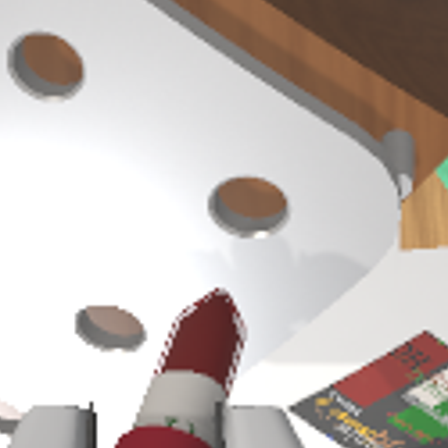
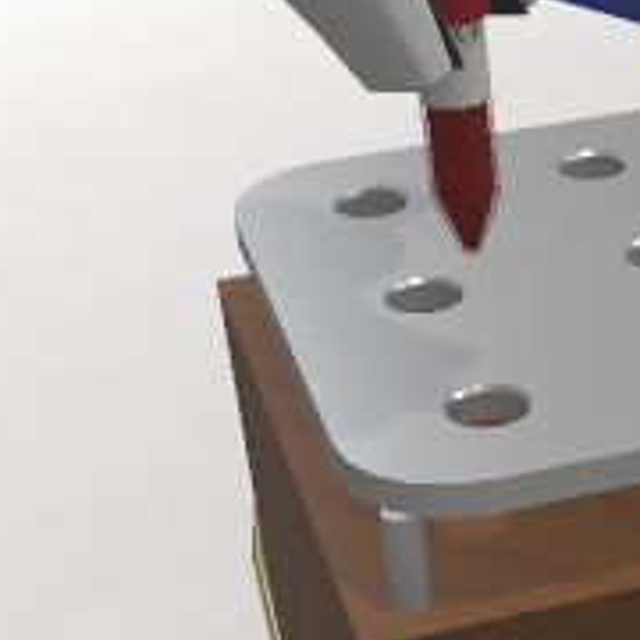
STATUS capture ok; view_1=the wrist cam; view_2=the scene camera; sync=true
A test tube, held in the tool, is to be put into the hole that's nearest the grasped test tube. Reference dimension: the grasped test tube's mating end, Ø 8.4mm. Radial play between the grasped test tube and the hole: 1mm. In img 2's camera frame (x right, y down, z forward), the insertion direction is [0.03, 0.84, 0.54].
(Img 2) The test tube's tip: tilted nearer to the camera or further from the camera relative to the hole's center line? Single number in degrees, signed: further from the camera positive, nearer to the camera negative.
0
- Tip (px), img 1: (221, 293)
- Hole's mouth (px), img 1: (249, 207)
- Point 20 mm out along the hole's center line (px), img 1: (223, 288)
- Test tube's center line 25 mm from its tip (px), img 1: (177, 424)
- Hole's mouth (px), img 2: (488, 405)
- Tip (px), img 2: (472, 252)
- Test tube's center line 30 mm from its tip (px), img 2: (446, 14)
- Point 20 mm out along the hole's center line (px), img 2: (473, 261)
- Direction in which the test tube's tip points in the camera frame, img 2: [0.03, 0.84, 0.54]
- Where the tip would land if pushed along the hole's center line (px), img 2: (488, 405)
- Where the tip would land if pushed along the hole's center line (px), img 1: (248, 207)
